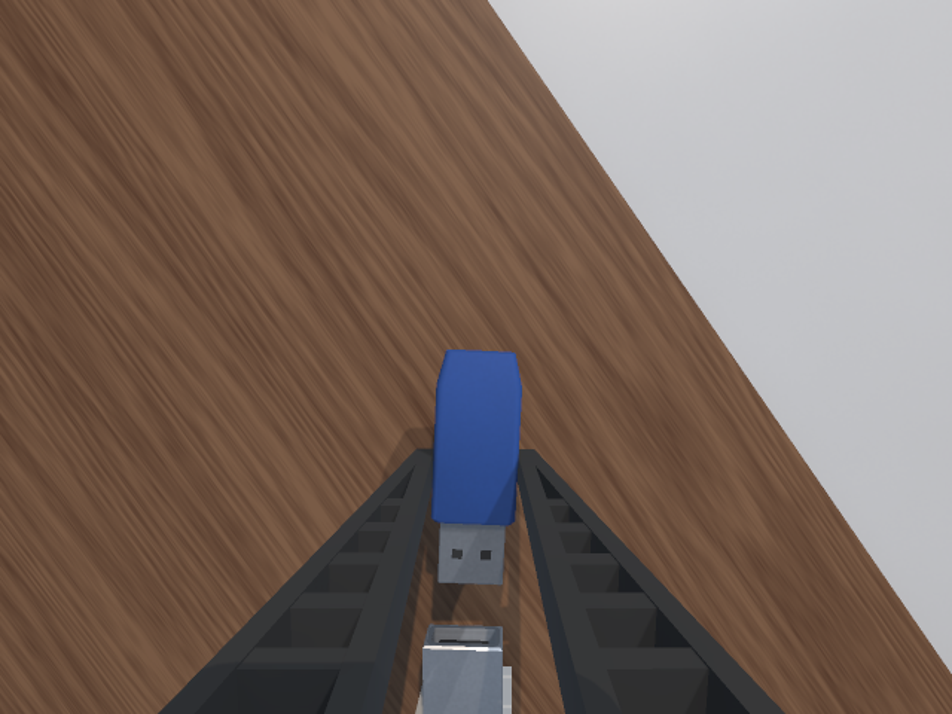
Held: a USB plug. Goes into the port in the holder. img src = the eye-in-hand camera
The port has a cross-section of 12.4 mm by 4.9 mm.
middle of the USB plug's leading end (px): (470, 578)
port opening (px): (464, 635)
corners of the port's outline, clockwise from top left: (434, 627), (495, 629), (495, 644), (430, 642)
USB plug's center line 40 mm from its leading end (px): (480, 367)
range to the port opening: 11.6 cm
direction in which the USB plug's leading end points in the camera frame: [-0.05, 1.00, 0.07]
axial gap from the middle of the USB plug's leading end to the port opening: 13.1 mm
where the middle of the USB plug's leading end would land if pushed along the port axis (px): (470, 644)
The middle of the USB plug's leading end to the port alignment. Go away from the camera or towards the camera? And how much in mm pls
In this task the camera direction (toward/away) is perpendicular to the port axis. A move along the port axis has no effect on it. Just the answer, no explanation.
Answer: away, 2.9 mm
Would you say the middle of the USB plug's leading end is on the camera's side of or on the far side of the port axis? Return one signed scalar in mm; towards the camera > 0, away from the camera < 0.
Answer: 2.9
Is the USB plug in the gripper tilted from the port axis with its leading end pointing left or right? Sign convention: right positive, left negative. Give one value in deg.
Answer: -3
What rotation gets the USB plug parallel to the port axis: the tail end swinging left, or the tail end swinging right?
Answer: left
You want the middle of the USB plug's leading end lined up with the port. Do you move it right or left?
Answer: left
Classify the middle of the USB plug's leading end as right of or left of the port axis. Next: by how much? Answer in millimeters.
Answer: right, 1.2 mm
